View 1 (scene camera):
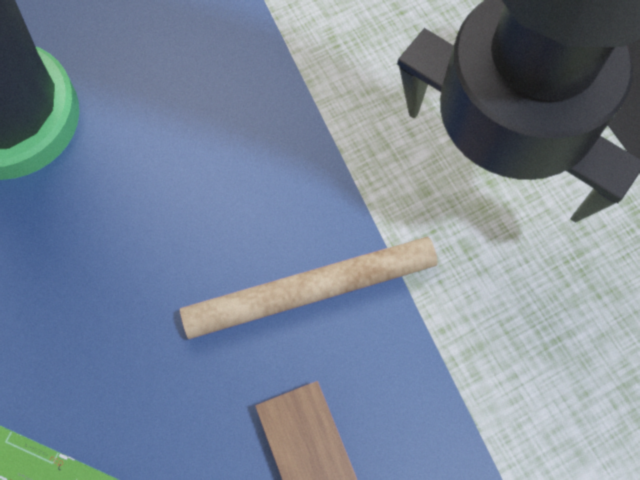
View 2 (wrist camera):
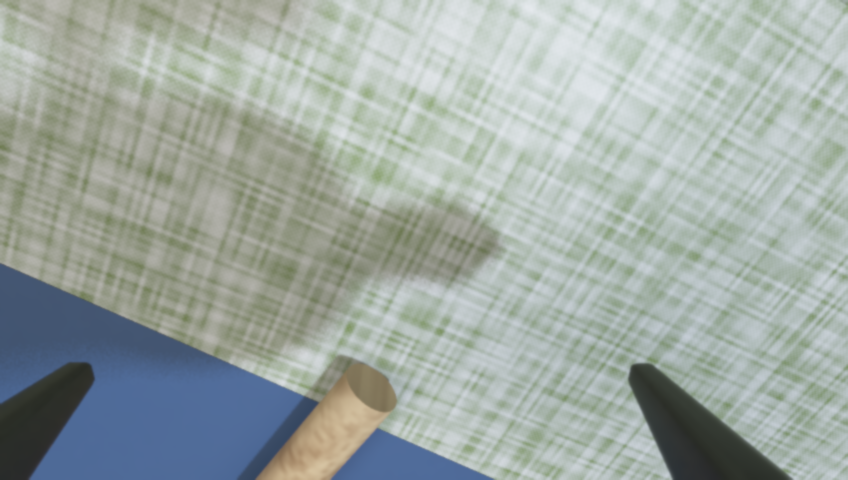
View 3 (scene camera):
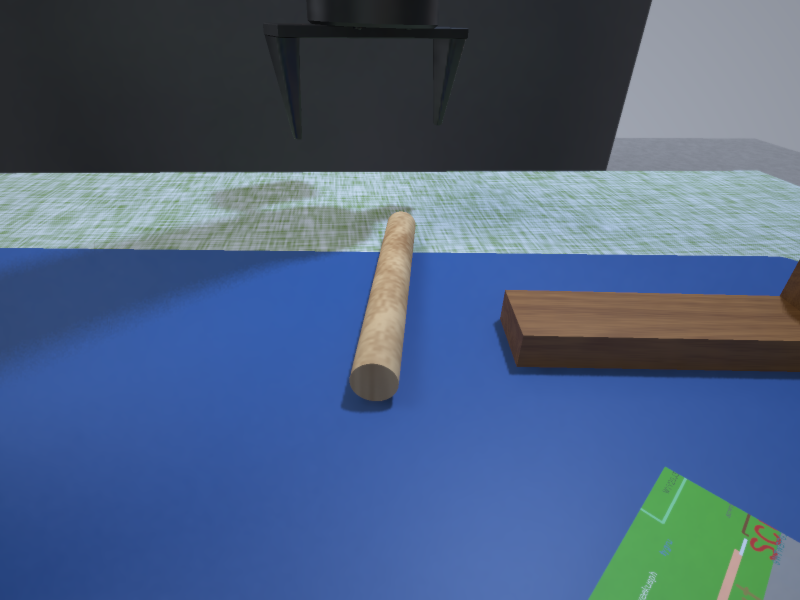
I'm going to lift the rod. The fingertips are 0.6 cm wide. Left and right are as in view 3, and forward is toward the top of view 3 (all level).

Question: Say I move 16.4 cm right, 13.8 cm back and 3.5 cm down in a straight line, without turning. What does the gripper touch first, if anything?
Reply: Nothing
